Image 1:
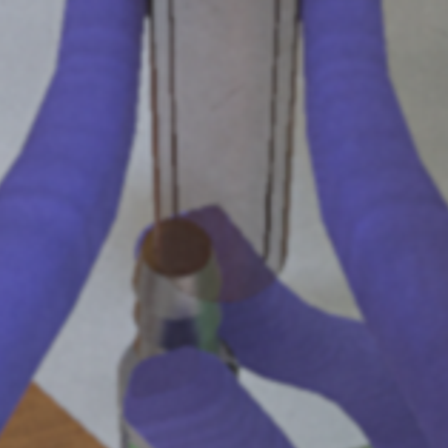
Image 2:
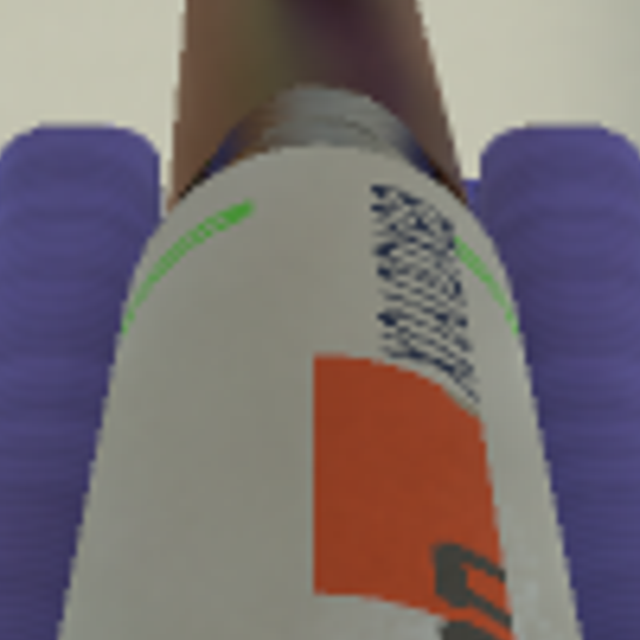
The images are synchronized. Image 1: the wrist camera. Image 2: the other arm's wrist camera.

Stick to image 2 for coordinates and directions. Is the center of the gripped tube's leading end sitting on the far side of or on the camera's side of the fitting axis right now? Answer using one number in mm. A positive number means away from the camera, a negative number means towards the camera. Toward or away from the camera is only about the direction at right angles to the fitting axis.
4.9
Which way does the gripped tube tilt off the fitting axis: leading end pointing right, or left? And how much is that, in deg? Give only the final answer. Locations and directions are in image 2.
Right, 1°
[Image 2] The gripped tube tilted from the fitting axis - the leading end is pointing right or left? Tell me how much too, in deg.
Right, 1°
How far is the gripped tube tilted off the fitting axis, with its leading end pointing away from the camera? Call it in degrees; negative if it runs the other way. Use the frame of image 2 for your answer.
0
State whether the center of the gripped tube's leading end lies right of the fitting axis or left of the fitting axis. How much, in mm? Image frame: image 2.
Right, 0.1 mm
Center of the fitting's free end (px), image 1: (176,247)
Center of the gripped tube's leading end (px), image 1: (221,247)
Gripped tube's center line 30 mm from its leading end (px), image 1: (223,51)
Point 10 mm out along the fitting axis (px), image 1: (176,189)
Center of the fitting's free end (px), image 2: (319,169)
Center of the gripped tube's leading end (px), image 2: (321,271)
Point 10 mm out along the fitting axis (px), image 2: (319,116)
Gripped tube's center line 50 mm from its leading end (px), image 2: (302,34)
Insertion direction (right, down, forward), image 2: [0.00, 0.18, -0.98]
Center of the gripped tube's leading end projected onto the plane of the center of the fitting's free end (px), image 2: (321,273)
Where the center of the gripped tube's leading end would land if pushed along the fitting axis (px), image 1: (221,249)
